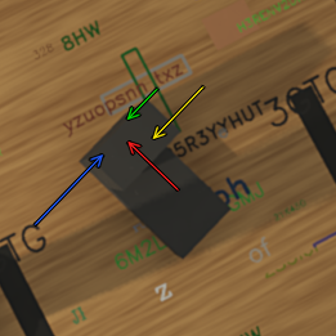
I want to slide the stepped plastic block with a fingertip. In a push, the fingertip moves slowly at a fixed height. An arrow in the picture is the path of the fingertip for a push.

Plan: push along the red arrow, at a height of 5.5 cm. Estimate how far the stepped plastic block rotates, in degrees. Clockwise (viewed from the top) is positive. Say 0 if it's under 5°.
0
